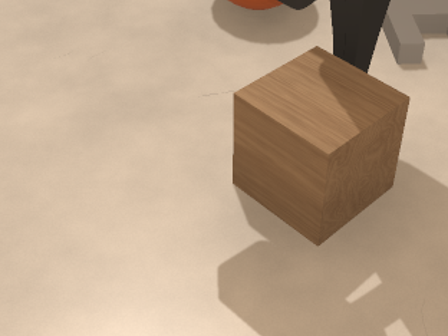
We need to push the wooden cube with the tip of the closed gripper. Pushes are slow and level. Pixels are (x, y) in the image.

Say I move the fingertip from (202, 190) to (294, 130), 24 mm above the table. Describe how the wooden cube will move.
It slides, and turns clockwise by about 30° (seen from above).
